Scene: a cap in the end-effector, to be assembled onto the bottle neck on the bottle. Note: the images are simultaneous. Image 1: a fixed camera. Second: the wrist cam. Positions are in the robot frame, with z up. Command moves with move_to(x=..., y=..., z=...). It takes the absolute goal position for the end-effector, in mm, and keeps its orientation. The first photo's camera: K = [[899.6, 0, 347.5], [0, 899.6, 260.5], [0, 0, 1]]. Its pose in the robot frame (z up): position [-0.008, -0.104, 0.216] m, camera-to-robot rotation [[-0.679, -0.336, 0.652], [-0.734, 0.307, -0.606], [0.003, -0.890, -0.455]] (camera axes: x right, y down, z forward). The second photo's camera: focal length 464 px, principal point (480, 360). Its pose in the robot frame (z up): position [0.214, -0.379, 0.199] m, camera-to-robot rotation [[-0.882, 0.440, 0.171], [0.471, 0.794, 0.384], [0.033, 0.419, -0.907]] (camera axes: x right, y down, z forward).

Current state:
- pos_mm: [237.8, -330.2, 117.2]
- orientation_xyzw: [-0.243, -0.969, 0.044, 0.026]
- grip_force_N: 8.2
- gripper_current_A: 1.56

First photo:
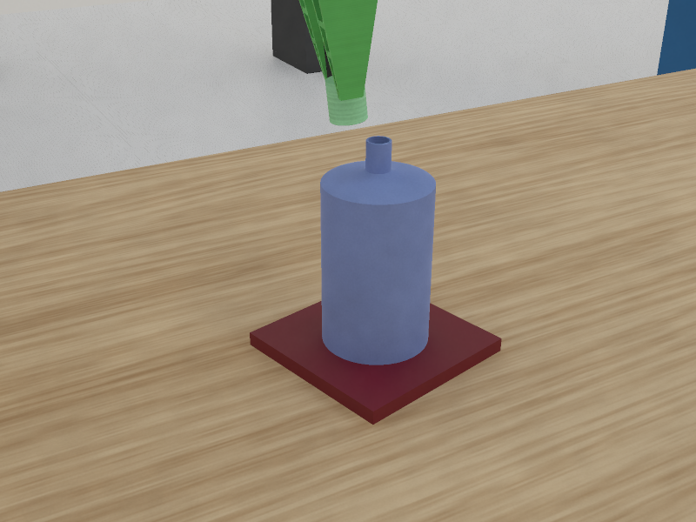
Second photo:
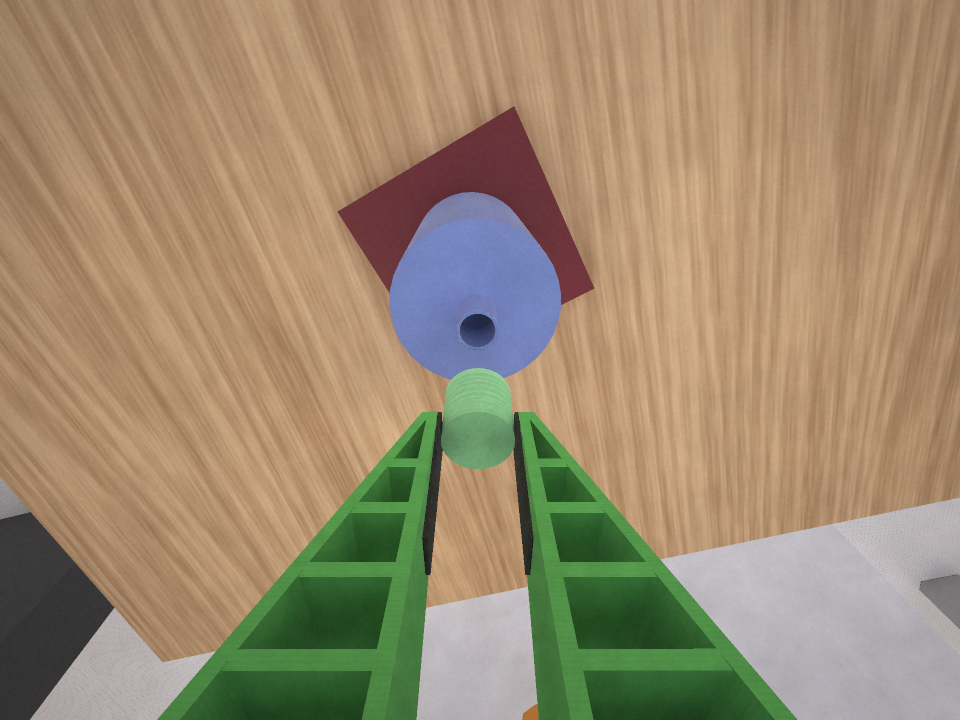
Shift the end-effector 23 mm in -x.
move_to(x=214.8, y=-330.2, z=117.2)
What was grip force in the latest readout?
8.2 N
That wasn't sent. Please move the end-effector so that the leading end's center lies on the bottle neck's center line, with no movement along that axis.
move_to(x=231.9, y=-340.9, z=117.2)
